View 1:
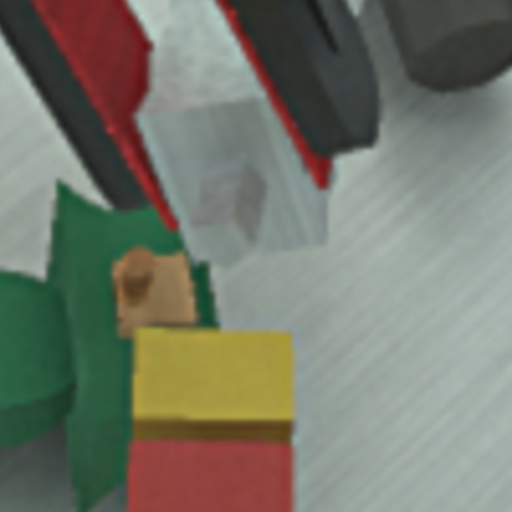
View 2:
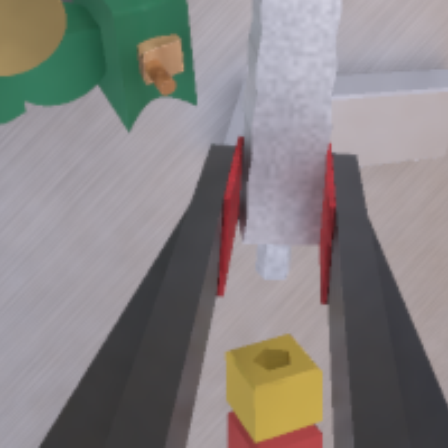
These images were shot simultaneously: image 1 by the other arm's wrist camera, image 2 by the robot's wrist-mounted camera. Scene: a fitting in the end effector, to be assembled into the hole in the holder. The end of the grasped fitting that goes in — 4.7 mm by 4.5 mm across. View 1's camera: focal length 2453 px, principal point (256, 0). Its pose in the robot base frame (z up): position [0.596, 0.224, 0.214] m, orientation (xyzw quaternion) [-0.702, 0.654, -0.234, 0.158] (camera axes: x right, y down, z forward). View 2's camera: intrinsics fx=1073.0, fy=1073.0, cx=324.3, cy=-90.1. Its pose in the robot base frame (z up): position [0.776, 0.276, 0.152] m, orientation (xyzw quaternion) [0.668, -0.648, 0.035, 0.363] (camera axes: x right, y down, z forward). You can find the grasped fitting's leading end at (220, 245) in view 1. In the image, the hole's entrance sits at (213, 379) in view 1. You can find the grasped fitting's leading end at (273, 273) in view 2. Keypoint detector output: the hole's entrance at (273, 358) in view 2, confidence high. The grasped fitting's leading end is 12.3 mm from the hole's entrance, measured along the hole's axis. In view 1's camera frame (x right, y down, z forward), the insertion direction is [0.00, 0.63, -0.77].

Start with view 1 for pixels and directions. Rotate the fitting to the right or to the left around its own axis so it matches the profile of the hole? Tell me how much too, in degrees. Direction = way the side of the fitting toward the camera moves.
18 degrees right

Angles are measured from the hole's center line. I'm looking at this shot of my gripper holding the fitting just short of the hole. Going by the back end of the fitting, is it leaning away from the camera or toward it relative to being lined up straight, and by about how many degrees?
Away from the camera, 3°

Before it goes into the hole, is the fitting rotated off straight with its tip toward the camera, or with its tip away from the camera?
It's rotated with its tip toward the camera.

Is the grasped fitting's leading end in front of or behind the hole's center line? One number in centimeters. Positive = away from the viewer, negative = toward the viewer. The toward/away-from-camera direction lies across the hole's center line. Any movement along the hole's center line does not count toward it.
0.0

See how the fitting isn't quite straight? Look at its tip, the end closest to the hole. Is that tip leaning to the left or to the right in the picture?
Left

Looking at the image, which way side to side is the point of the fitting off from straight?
Left
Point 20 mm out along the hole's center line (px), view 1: (218, 167)
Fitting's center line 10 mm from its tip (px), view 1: (239, 152)
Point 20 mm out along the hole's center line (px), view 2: (270, 220)
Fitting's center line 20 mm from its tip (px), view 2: (284, 127)
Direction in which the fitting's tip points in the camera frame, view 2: [-0.08, 0.99, 0.07]
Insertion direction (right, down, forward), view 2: [0.01, 0.99, 0.16]
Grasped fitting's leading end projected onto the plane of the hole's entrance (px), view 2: (274, 358)
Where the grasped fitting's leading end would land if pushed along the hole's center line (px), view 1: (217, 380)
